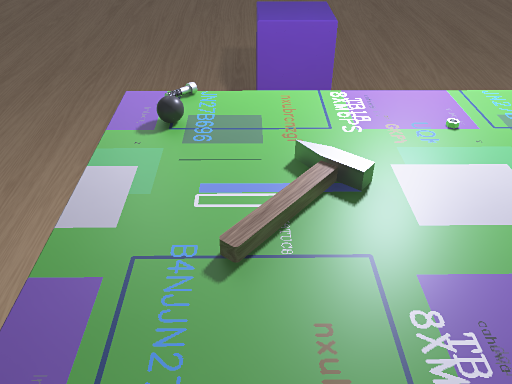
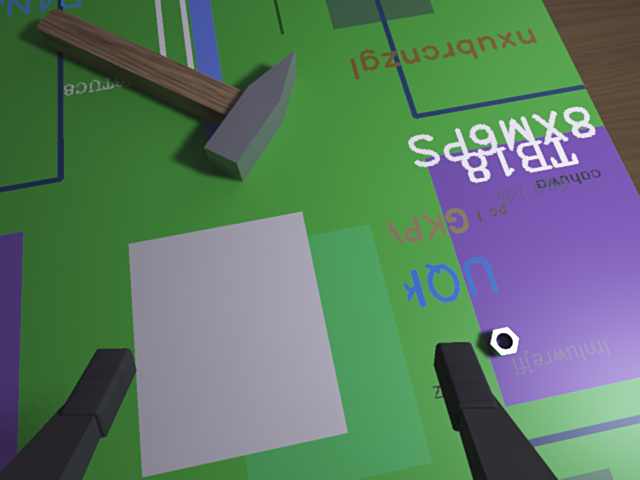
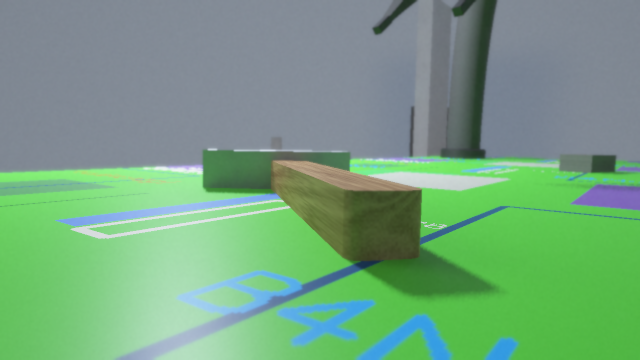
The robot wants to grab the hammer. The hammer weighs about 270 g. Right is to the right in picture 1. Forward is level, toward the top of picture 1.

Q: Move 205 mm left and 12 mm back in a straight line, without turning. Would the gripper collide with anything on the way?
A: No.
